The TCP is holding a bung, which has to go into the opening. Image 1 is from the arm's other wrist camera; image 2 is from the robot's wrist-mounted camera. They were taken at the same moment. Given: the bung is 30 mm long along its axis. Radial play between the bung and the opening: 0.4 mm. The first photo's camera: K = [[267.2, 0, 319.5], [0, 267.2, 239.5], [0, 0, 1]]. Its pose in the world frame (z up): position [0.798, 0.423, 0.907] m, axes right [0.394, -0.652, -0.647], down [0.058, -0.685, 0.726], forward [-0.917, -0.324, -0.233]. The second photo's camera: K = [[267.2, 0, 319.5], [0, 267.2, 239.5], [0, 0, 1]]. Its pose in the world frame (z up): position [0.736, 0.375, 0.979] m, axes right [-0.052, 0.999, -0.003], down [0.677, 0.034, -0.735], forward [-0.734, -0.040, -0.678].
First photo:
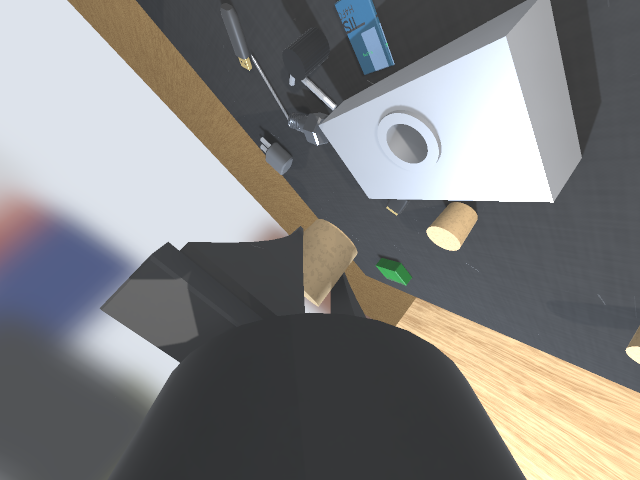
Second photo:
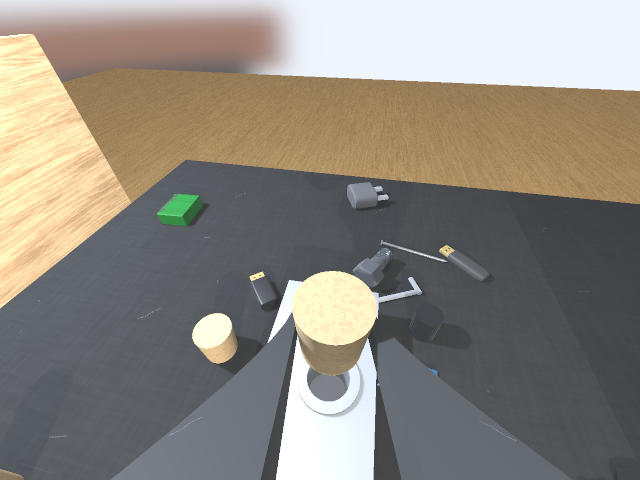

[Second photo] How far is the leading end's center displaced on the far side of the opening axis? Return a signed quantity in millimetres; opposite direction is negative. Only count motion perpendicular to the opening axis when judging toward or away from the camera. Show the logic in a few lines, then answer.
The second photo: leading end at (331, 343), opening at (328, 377)
The first photo: leading end at (335, 237), opening at (406, 144)
Let g be the gap along the axis, d the offset away from the second photo's camera, and s the offset to the right in the second photo
s ≈ 0.5 mm
In the second photo it looks 12.9 mm out along the axis: 0.34 g + 0.94 d = 12.9
In the first photo it looks 50.5 mm out along the axis: 0.78 g + 0.59 d - 0.23 s = 50.5
Solving: g = 75.0 mm, d = -13.4 mm
So: -13.4
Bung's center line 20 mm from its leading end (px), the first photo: (308, 268)
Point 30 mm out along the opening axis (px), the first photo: (376, 178)
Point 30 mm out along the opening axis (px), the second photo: (329, 357)
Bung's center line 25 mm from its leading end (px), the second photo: (333, 311)
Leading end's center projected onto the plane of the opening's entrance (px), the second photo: (327, 401)
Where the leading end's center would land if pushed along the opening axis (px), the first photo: (423, 137)
